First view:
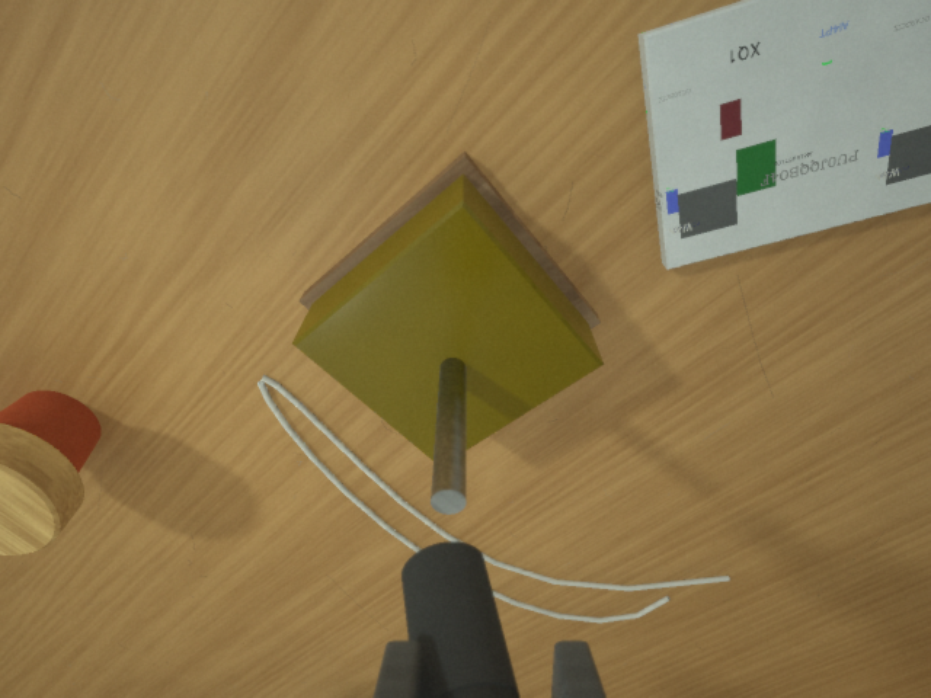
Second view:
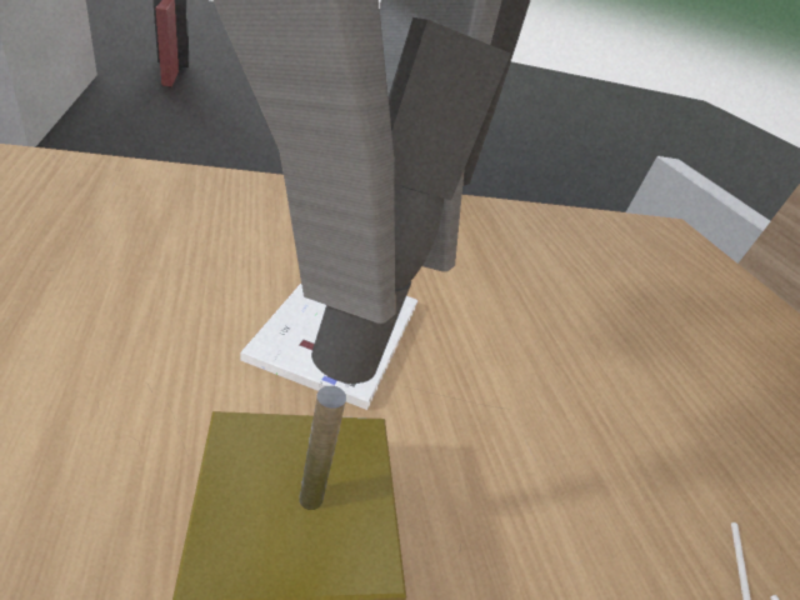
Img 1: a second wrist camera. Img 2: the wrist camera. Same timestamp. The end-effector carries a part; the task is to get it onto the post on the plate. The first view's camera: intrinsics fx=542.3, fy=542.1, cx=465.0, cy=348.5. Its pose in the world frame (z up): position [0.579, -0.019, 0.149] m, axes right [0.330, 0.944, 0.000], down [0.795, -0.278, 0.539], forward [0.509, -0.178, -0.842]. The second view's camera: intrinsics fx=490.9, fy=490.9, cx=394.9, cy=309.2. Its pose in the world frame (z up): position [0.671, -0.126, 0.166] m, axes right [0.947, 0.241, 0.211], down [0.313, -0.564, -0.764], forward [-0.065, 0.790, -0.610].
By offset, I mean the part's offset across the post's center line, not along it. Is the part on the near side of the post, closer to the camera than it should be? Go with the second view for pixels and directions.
Yes
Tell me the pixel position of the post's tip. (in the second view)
(331, 396)
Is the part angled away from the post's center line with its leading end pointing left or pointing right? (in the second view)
Left
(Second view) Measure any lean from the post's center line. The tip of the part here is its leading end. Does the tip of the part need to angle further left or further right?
Further right
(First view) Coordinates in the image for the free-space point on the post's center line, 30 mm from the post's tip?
(443, 659)
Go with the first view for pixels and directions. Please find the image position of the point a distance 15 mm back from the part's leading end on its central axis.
(458, 652)
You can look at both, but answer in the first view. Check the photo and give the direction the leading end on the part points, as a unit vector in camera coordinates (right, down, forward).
[-0.20, -0.54, 0.82]
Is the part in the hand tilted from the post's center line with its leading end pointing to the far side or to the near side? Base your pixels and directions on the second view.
Near side
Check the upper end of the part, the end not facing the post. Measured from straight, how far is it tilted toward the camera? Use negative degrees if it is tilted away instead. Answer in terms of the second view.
-9°
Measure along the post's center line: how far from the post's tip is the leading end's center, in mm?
13.3 mm
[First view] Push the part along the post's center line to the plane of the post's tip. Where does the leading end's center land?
(445, 508)
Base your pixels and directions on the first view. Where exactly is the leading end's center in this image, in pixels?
(443, 567)
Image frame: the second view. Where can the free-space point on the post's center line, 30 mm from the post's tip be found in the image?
(351, 298)
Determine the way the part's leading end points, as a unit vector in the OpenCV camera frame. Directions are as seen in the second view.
[-0.32, 0.83, 0.46]
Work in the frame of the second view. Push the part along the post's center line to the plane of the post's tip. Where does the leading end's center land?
(335, 401)
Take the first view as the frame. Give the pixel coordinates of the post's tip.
(448, 502)
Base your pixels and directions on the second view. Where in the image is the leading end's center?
(344, 362)
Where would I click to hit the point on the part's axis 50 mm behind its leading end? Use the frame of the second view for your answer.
(424, 135)
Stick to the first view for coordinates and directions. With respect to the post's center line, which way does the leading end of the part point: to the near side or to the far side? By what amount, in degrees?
0°
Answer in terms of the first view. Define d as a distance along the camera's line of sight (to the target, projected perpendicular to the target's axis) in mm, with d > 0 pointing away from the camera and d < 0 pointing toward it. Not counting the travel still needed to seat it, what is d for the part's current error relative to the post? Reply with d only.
1.7
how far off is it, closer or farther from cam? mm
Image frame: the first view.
farther, 1.7 mm
